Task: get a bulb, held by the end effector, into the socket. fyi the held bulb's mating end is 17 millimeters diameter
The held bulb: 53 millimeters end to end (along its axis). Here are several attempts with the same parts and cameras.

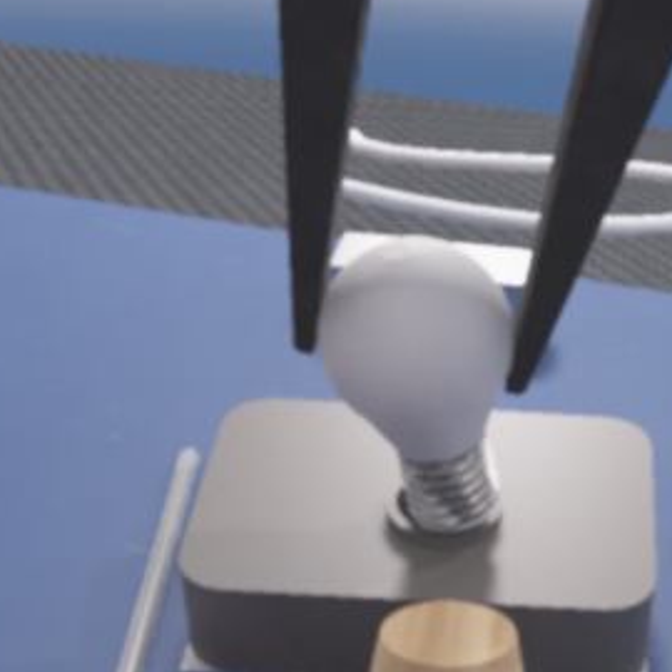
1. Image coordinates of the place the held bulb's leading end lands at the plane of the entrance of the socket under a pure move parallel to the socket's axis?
(455, 514)

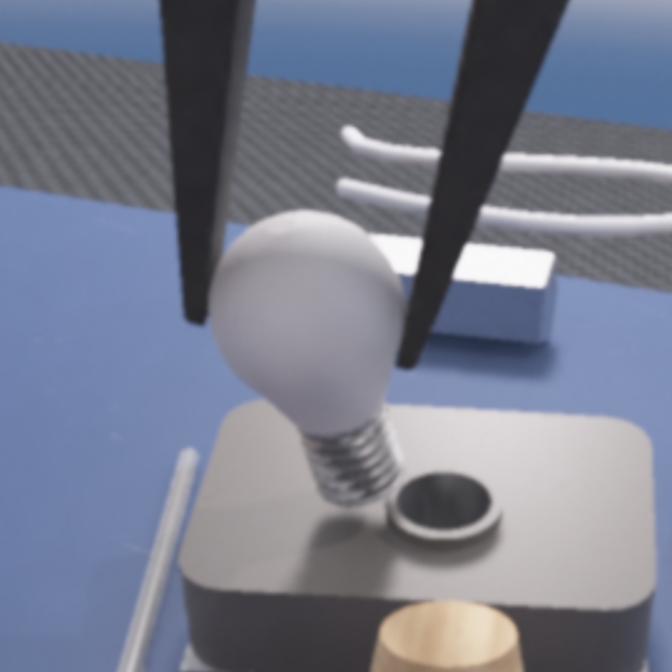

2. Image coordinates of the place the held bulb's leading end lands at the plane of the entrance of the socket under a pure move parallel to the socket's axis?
(362, 493)

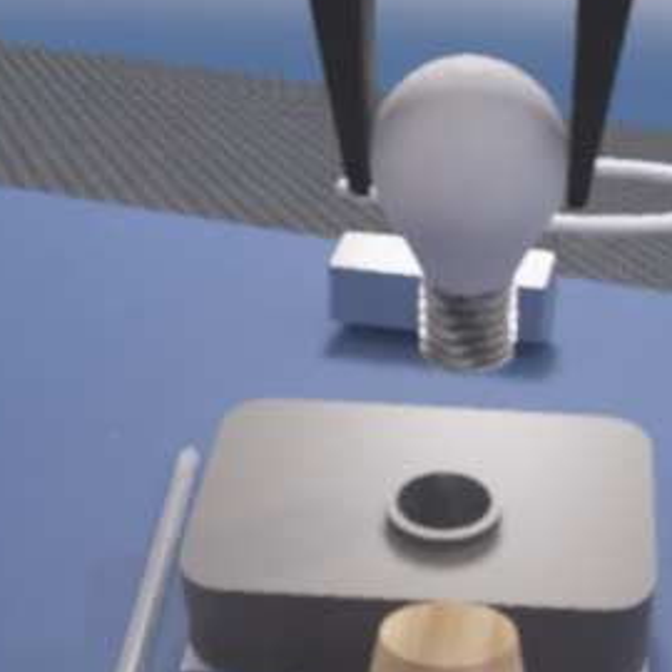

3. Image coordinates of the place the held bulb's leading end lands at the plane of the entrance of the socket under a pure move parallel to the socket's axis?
(466, 471)
